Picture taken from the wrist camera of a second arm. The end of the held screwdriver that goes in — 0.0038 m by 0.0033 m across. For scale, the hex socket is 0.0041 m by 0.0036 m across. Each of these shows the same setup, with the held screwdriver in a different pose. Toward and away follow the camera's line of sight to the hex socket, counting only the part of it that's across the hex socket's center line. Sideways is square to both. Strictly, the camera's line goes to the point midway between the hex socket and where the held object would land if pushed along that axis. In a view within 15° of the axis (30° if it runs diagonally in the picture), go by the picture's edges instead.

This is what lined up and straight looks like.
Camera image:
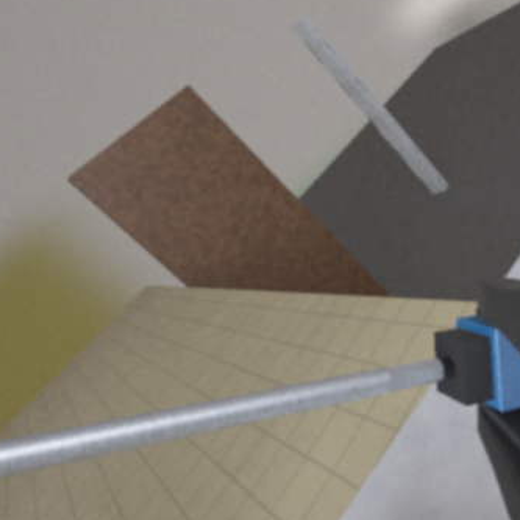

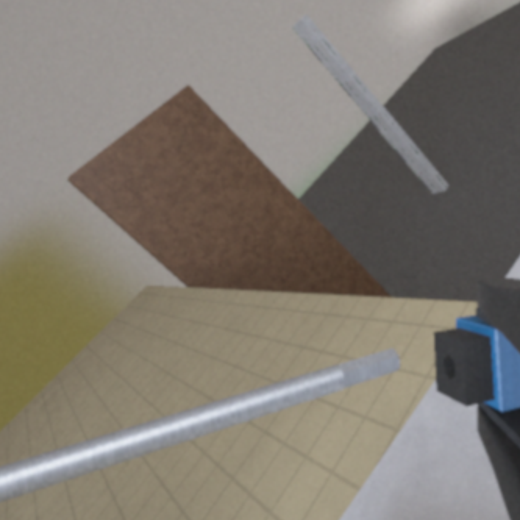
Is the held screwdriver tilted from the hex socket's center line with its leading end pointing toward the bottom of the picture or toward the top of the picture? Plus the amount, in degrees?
6 degrees up
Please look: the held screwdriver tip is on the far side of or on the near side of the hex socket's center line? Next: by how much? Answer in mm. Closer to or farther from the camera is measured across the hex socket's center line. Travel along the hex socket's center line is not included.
1.8 mm to the far side
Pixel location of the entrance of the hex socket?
(449, 367)

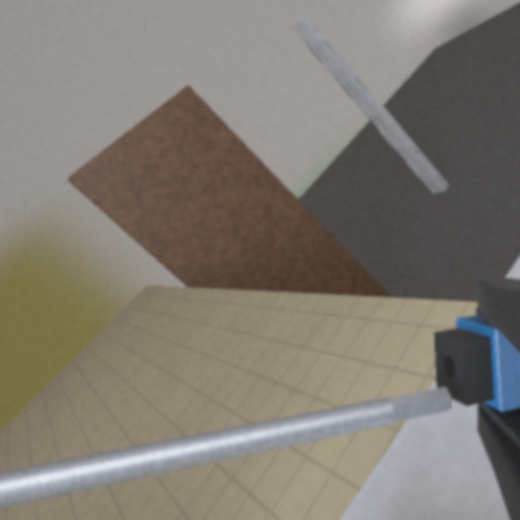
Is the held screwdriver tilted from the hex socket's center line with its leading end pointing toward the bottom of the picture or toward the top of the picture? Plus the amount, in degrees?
1 degree down
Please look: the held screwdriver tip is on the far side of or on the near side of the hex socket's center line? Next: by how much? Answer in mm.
2.5 mm to the near side
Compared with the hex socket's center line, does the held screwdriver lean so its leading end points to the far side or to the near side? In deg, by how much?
5 degrees to the near side
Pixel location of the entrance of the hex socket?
(449, 367)

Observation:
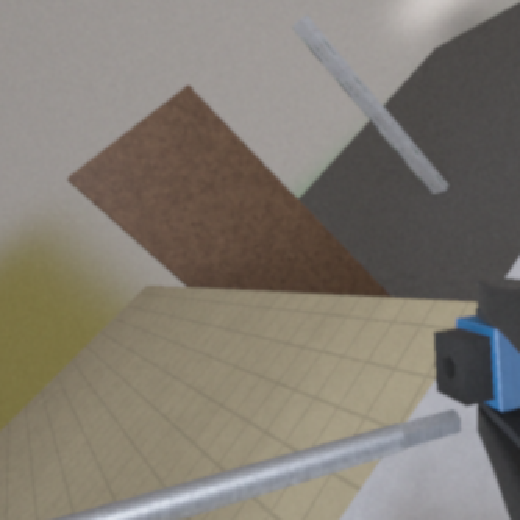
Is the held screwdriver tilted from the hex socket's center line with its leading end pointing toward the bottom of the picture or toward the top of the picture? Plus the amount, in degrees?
1 degree up
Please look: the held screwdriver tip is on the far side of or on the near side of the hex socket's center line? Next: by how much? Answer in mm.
2.7 mm to the near side
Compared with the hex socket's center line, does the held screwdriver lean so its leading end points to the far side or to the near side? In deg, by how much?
1 degree to the near side
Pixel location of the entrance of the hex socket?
(449, 367)
